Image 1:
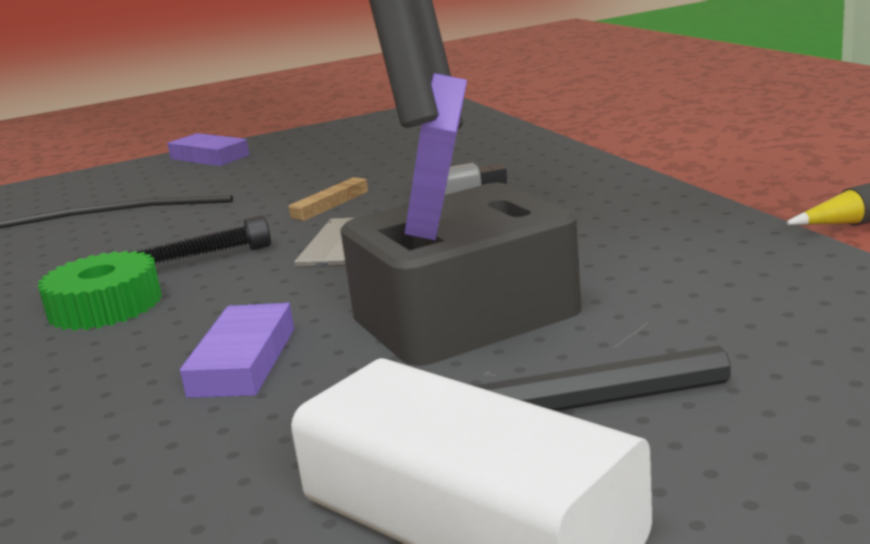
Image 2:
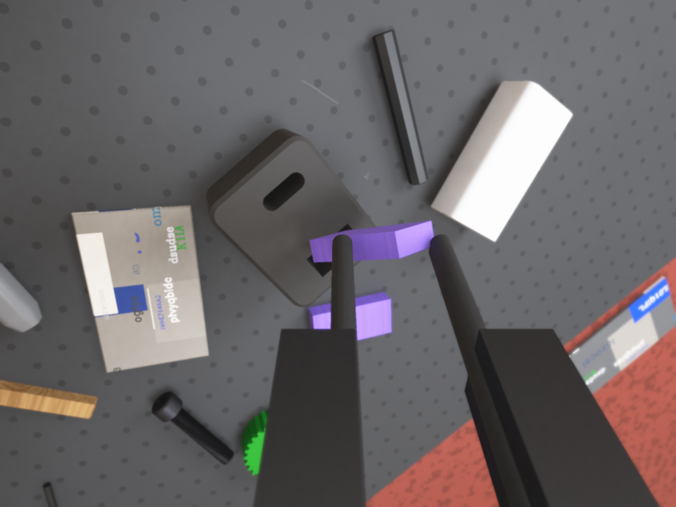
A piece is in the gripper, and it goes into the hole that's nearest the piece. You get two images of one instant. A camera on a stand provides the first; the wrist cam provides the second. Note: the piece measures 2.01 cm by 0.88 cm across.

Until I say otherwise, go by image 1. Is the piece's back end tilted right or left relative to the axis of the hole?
Right

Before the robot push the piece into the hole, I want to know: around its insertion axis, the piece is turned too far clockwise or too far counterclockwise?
Too far clockwise

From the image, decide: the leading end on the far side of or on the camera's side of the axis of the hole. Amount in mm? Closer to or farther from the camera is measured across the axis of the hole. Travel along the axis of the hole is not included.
Far side, 3 mm

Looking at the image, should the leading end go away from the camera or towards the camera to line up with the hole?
Towards

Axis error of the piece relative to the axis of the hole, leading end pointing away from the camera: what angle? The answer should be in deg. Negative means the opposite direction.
31

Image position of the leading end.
(425, 211)

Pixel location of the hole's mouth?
(409, 235)

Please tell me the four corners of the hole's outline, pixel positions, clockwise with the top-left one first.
(376, 230), (410, 221), (445, 240), (409, 250)

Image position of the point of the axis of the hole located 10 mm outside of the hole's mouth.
(405, 202)

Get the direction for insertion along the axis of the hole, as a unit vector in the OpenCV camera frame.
[0.11, 0.92, 0.37]

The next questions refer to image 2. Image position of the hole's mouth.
(334, 250)

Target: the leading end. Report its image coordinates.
(330, 245)

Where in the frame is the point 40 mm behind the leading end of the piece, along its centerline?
(411, 239)

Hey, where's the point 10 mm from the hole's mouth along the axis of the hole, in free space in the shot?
(342, 259)

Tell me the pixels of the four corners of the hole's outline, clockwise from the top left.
(306, 259), (347, 223), (362, 242), (322, 277)

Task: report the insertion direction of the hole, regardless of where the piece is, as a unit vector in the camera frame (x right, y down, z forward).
[-0.31, -0.34, 0.89]

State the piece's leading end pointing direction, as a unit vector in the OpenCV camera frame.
[-0.68, 0.04, 0.73]

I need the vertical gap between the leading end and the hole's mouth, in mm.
6 mm

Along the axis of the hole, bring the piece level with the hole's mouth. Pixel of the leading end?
(326, 241)

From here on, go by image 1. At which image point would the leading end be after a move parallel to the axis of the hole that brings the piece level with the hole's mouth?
(427, 230)

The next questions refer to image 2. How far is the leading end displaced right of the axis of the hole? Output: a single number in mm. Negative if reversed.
-4

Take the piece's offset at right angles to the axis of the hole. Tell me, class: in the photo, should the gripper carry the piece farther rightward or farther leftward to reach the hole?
It should carry it farther rightward.
